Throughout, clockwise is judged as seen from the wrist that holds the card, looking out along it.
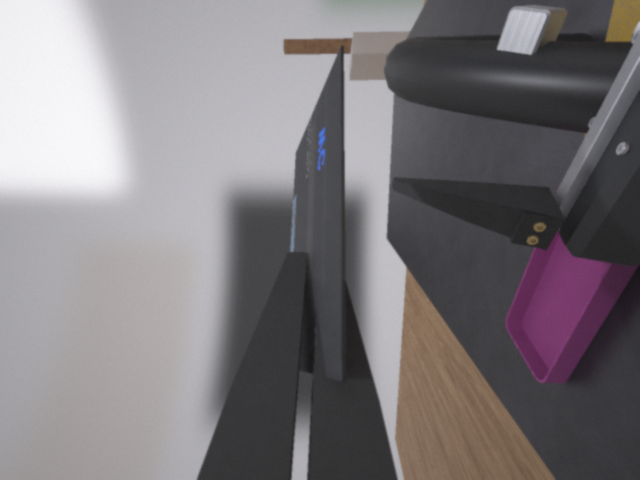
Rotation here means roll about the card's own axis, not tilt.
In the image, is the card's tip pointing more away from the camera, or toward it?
away

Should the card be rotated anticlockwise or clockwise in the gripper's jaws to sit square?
anticlockwise
